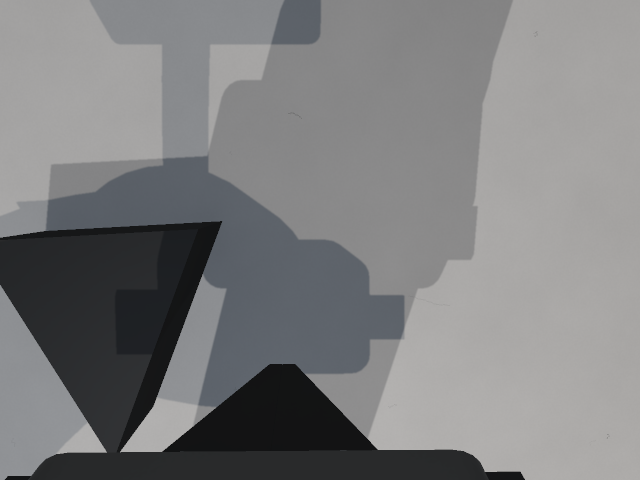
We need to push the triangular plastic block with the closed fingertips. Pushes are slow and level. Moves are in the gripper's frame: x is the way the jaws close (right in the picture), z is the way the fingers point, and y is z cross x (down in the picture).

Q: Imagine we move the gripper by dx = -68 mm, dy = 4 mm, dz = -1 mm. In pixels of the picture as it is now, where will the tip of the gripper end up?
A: (89, 383)

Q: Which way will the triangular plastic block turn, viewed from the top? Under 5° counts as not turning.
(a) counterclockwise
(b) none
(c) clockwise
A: c

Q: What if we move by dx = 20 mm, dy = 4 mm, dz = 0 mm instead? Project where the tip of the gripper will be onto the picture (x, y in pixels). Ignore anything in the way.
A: (337, 382)

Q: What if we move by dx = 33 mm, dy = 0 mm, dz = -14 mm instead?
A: (380, 396)

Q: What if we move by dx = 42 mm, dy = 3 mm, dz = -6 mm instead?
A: (402, 389)

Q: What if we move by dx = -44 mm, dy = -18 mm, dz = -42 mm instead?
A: (88, 408)

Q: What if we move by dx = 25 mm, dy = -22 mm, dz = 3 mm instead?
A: (354, 311)

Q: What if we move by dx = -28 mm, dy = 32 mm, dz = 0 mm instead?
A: (210, 447)
